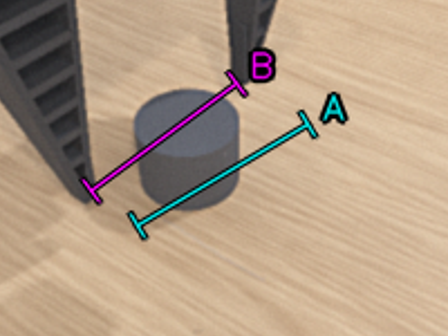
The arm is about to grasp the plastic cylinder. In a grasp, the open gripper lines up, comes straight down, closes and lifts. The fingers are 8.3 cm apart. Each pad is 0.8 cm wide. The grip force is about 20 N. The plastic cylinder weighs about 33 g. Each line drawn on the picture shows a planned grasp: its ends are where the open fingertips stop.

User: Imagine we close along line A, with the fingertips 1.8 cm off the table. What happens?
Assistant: It slips out as the fingers close.
